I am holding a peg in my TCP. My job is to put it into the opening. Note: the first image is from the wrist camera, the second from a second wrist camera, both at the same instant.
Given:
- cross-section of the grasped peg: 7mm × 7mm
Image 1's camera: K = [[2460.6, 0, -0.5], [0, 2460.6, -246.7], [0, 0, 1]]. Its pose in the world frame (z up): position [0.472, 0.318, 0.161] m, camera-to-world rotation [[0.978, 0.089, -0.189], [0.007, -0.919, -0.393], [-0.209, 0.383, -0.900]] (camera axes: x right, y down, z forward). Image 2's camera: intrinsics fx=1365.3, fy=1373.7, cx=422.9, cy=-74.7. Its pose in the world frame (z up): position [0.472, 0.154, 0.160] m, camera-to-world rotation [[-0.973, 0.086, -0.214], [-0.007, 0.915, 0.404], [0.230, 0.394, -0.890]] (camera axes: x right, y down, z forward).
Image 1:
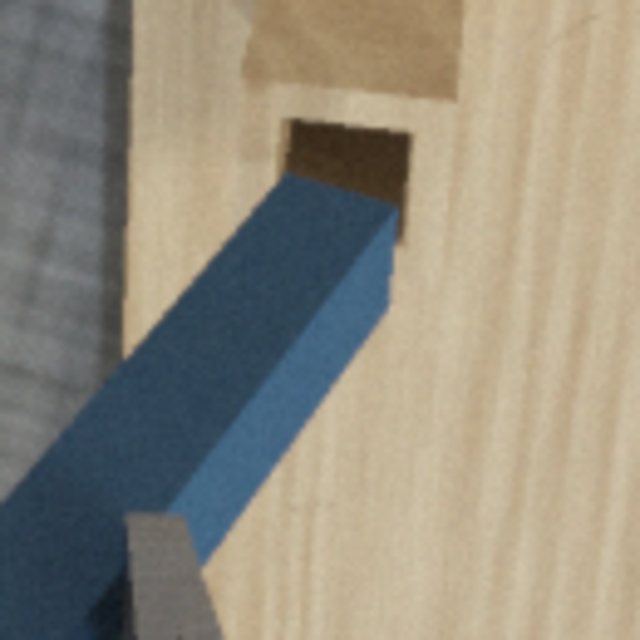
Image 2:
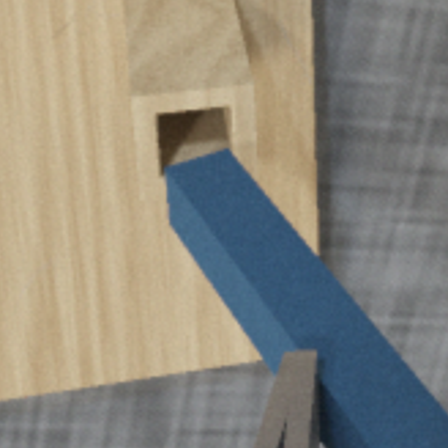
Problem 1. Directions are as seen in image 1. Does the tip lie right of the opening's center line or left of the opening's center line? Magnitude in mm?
0 mm

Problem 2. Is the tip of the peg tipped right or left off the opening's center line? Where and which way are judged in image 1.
right
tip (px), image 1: (337, 240)
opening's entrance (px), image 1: (340, 182)
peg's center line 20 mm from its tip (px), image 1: (188, 430)
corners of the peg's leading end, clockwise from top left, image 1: (285, 172), (398, 206), (389, 308), (278, 273)
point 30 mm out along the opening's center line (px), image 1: (289, 507)
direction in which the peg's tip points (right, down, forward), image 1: [0.49, -0.33, 0.80]
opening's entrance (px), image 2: (196, 142)
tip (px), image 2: (198, 186)
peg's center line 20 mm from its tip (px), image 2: (282, 295)
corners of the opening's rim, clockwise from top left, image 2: (156, 115), (231, 106), (235, 169), (161, 178)
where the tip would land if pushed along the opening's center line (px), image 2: (193, 148)
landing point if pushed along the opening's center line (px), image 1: (347, 173)
